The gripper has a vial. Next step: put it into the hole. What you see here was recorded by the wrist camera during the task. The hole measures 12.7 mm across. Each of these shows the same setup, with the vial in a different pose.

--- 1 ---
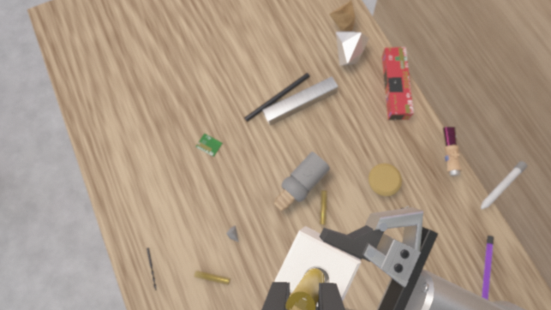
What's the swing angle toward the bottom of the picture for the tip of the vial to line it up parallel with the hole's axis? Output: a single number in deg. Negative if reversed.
-2
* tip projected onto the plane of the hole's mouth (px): [317, 266]

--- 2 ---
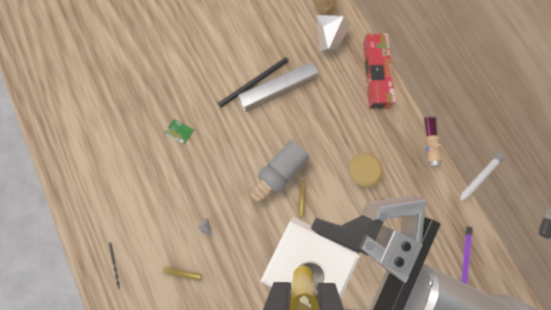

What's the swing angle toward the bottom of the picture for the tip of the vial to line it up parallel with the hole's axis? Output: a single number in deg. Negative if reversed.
-1
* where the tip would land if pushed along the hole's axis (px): [303, 273]

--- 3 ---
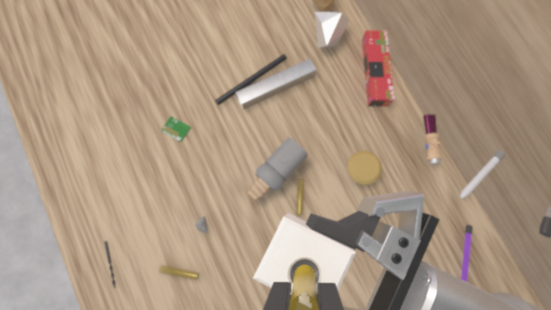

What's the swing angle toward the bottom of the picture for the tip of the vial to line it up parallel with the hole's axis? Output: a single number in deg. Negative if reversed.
0
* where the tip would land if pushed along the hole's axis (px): [304, 274]

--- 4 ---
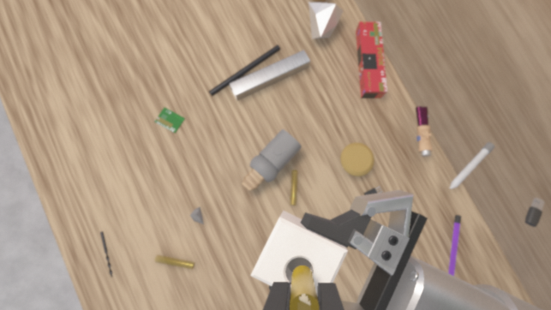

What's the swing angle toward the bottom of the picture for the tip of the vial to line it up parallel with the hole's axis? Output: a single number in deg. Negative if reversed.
-3
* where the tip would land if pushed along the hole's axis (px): [302, 270]

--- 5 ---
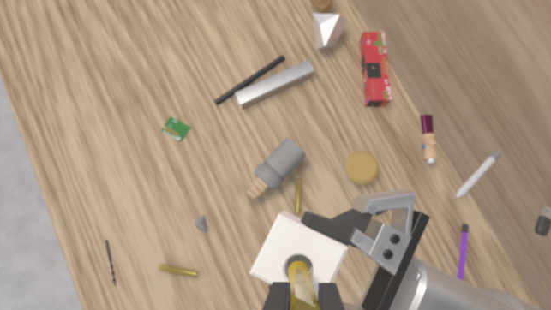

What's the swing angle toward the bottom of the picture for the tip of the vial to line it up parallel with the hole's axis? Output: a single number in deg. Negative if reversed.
+3
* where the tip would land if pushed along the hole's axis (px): [298, 268]

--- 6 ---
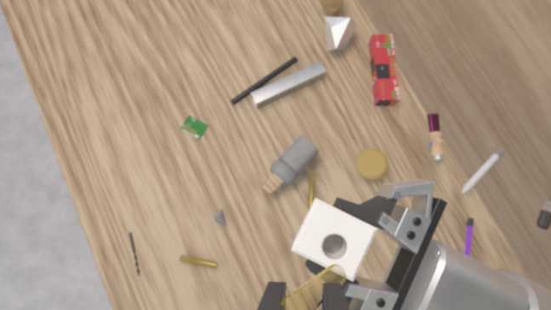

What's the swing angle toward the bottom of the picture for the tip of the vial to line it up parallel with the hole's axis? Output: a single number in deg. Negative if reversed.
+1
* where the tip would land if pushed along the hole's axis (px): [331, 261]
